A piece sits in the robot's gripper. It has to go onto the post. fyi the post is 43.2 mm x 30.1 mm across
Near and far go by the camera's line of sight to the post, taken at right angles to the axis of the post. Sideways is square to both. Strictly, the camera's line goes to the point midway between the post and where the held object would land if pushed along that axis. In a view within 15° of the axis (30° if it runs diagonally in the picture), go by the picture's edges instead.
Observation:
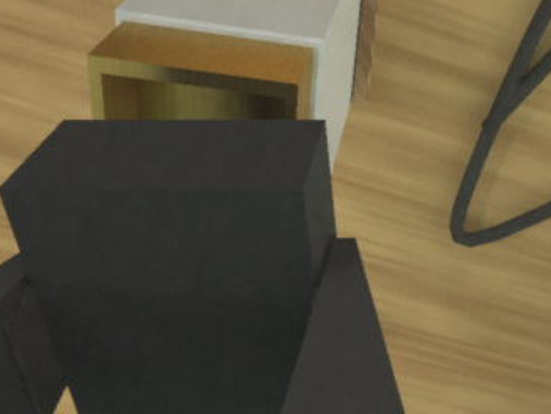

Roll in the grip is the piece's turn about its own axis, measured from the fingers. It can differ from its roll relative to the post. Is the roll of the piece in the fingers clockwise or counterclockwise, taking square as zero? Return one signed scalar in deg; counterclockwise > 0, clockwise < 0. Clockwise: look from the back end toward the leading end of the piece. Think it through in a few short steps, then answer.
Across its leading end, its midline runs from (105, 261) to (339, 261)
Square in the fingers, that would run from (105, 261) to (339, 261)
So it's rolled about 0°
So: 0
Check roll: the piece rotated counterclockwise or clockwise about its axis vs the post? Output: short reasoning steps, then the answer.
Across its leading end, its midline runs from (105, 261) to (339, 261)
Matched to the post, that would run from (103, 246) to (339, 275)
So it's rolled about 9° counterclockwise
So: counterclockwise
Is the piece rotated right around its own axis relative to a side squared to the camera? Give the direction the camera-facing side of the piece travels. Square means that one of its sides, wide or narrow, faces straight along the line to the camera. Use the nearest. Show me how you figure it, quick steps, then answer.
Across its leading end, its midline runs from (105, 261) to (339, 261)
Square to the camera, that would run from (105, 219) to (332, 299)
So it's rolled about 26° left
So: no
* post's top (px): (195, 193)
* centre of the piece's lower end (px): (222, 261)
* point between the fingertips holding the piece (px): (211, 280)
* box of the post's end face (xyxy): [86, 55, 298, 306]
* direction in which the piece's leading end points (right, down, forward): [0.00, -0.49, 0.87]
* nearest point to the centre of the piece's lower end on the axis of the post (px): (168, 243)
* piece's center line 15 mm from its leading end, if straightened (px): (191, 335)
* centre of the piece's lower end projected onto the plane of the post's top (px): (244, 209)
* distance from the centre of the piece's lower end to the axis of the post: 7.9 mm
